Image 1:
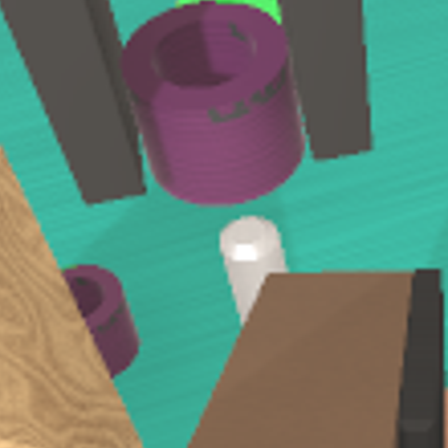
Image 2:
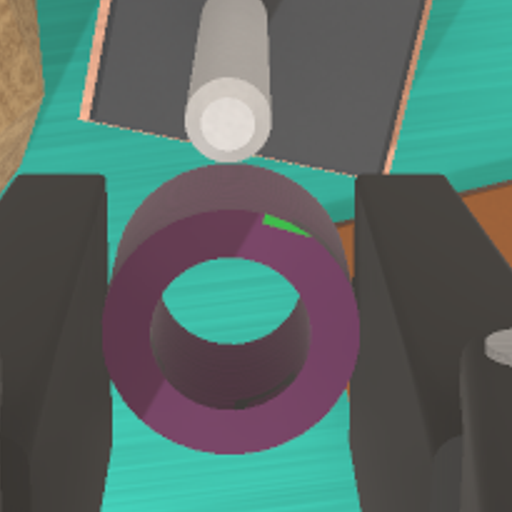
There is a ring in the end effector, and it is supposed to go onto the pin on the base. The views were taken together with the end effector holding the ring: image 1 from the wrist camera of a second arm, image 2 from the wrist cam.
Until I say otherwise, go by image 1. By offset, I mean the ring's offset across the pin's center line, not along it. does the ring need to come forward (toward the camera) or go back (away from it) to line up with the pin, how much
back, 7.4 mm
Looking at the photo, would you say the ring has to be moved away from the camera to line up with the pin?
Yes
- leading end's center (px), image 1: (227, 151)
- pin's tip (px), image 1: (246, 231)
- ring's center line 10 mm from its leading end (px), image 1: (212, 88)
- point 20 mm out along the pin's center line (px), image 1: (219, 124)
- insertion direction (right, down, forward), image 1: [0.05, 0.58, 0.82]
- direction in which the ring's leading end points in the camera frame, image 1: [0.04, 0.60, 0.80]
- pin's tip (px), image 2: (227, 124)
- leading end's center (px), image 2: (230, 275)
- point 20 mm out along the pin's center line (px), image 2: (224, 181)
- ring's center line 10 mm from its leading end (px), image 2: (230, 313)
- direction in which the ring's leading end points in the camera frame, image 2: [0.00, -0.33, 0.94]
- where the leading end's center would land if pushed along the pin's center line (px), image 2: (233, 201)
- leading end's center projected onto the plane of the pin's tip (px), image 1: (258, 270)
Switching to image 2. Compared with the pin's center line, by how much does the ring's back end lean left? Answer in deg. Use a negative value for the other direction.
-1
